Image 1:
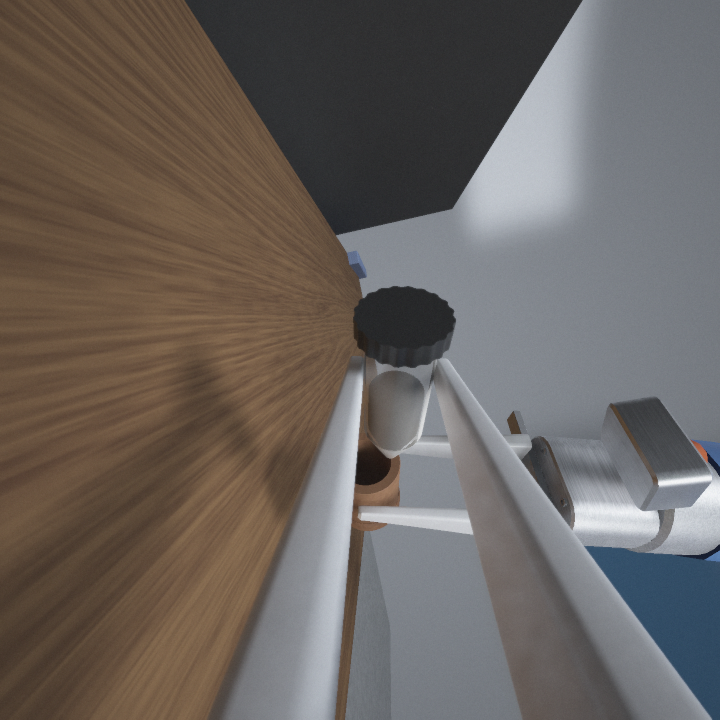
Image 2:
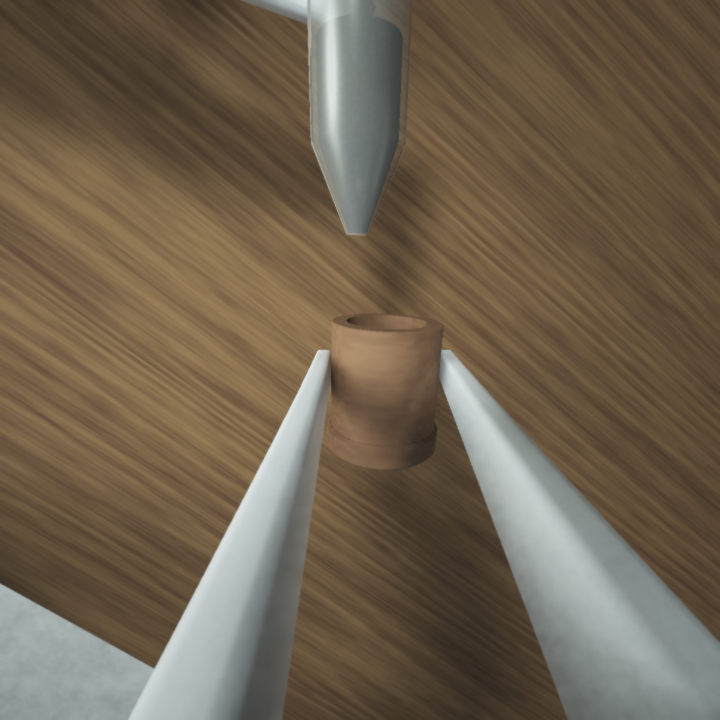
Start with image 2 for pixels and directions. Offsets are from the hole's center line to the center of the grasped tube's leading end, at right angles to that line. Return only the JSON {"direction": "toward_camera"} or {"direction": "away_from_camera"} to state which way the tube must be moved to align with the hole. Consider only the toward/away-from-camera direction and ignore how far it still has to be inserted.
{"direction": "away_from_camera"}
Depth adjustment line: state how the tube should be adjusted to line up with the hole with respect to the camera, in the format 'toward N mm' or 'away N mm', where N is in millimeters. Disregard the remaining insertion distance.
away 14.2 mm
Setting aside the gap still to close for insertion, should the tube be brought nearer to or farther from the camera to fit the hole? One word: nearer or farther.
farther
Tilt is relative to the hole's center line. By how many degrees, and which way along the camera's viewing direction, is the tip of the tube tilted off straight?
1.8° away from the camera
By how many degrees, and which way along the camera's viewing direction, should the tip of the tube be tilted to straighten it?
1.8° toward the camera
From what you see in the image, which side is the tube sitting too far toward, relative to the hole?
The left
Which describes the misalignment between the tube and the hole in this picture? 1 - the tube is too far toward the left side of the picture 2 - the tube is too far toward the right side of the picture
1
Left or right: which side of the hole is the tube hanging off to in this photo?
left
